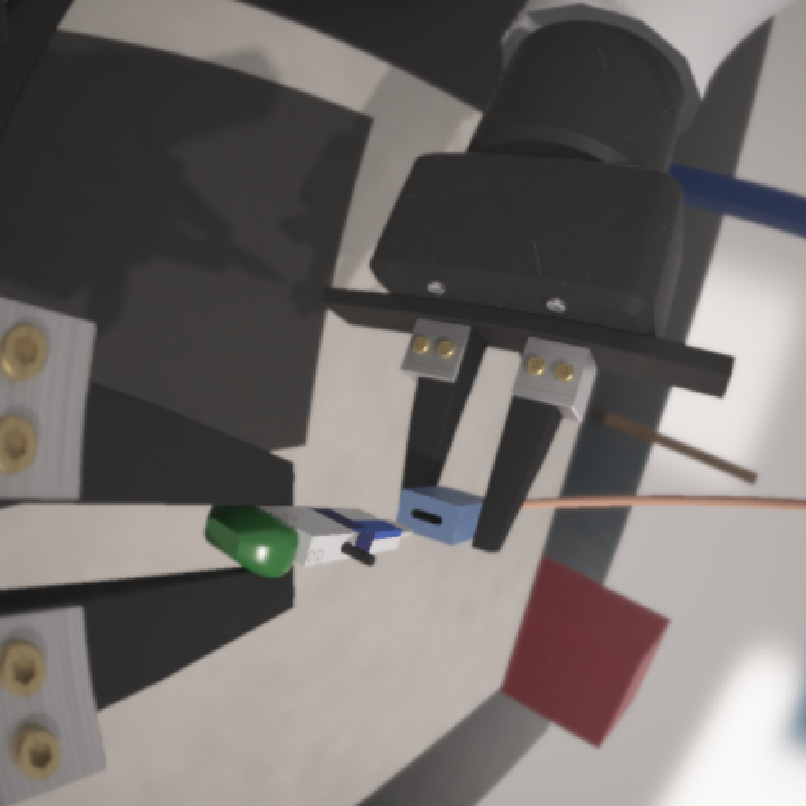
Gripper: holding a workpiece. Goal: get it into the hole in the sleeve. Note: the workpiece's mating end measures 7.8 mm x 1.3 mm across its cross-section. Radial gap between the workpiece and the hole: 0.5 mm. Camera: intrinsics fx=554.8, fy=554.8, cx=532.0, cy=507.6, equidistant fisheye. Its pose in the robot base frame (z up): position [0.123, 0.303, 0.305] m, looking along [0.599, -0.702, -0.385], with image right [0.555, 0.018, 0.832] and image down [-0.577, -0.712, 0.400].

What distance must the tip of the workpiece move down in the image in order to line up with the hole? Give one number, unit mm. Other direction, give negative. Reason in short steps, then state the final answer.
Tip at [404, 526], hole at [426, 517]
Gap along the axis ≈ 12.6 mm
Pushed straight in, it lands at [429, 521]
Its miss has a component of 4.9 px down in the image
Scale that way ≈ 4.05 px/mm
Offset = 4.9 / 4.05 = 1.2 mm
Answer: -1.2
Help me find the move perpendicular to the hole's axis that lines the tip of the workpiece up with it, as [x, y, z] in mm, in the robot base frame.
[0.3, 0.7, -1.0]
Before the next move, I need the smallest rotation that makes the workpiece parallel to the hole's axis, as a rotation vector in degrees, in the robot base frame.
[1, 0, 5]
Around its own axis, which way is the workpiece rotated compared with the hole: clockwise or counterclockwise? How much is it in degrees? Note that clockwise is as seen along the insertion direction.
Clockwise, 6 degrees
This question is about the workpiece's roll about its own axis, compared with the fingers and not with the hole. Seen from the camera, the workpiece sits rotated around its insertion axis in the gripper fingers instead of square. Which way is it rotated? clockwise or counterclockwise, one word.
clockwise
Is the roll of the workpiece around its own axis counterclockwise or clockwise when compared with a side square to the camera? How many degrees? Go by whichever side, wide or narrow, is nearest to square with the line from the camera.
Clockwise, 25 degrees
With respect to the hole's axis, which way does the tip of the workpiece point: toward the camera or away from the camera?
Away
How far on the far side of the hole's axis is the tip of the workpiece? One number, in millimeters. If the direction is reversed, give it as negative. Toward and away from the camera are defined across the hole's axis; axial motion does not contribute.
-0.4
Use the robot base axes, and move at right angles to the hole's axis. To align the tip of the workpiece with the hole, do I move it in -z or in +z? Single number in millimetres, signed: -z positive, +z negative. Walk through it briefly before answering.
Move down in the image ≈ -1.2 mm, along [-0.44, -0.71, 0.55]
Move away from the camera ≈ 0.4 mm, along [-0.46, -0.35, -0.82]
z: -1.2 × 0.55 + 0.4 × -0.82 = -1.0 mm
Answer: 1.0
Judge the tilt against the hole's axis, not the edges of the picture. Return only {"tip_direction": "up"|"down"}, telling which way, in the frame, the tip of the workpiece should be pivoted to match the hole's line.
{"tip_direction": "up"}
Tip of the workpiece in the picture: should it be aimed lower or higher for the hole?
higher
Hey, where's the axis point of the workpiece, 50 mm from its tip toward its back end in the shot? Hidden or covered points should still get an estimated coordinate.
[249, 535]
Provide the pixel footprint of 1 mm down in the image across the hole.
4.1
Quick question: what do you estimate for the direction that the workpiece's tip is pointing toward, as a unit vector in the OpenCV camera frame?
[0.26, 0.00, 0.97]
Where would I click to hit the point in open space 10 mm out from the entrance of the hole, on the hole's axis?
[407, 520]
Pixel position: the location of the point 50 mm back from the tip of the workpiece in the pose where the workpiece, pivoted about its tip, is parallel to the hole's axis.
[246, 562]
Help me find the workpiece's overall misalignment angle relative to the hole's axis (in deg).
5 degrees
